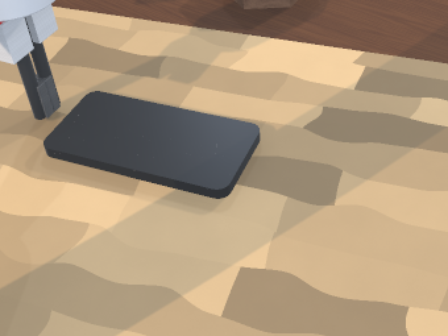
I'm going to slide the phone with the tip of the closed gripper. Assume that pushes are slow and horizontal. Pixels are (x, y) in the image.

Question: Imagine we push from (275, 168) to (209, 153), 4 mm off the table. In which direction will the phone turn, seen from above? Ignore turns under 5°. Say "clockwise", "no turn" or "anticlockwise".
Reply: no turn

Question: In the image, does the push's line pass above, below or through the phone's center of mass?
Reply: Through it
